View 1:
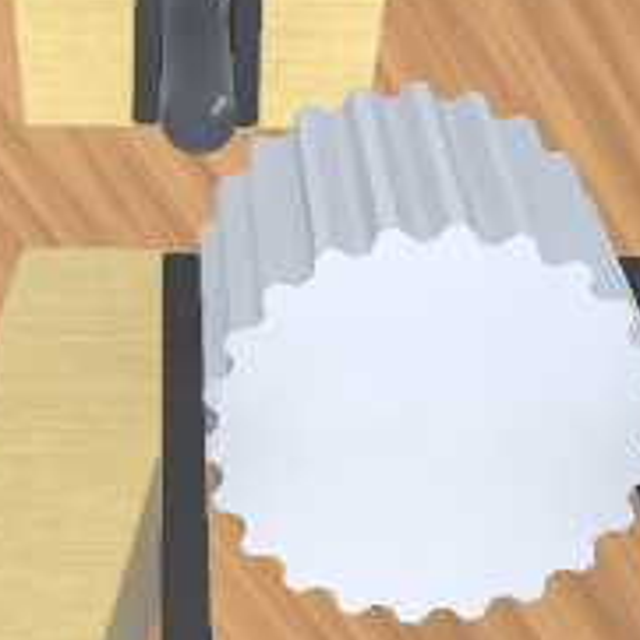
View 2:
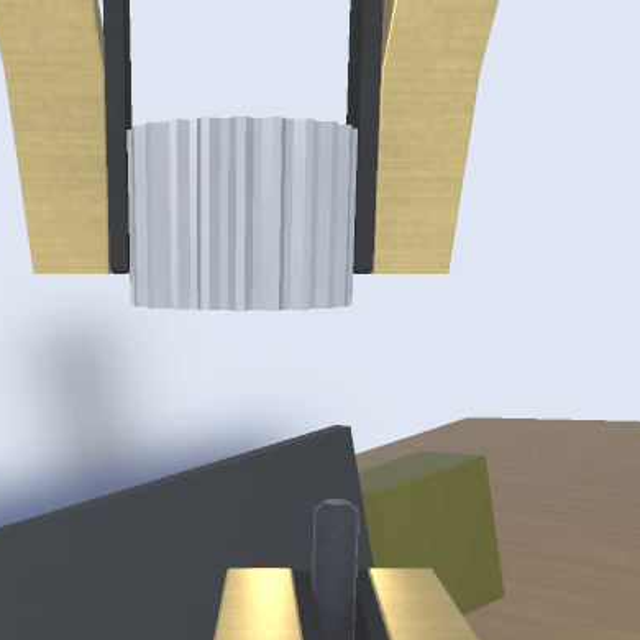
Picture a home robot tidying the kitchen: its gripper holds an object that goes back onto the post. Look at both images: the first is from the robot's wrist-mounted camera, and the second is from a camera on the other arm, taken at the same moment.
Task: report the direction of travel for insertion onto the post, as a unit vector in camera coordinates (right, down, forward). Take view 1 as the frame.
[0.00, -0.38, 0.93]

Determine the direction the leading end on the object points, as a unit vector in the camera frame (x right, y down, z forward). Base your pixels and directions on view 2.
[0.00, 0.97, 0.24]

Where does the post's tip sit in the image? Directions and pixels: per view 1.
(199,128)

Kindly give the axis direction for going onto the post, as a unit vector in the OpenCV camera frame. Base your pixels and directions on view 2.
[0.00, 0.97, 0.24]

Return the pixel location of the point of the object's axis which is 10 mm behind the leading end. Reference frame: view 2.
(241,206)

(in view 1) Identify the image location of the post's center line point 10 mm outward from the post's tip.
(201,193)

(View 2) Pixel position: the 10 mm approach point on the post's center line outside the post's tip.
(339,414)

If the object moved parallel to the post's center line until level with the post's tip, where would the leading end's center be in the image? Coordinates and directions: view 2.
(239,505)

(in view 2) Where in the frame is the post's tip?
(336,501)

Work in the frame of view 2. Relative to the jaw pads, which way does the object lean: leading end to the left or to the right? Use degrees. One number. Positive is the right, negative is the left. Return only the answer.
0

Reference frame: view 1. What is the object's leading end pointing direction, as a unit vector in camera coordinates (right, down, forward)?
[0.00, -0.38, 0.93]

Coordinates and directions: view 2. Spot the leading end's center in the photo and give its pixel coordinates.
(240,304)

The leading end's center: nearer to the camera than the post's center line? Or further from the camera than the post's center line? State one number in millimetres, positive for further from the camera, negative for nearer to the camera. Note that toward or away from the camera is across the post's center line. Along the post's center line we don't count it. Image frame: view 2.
-2

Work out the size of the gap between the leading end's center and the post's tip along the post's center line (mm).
22

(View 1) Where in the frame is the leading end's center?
(397,267)

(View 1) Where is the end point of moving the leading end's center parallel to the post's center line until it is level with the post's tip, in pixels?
(363,111)

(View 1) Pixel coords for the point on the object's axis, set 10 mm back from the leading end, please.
(417,357)
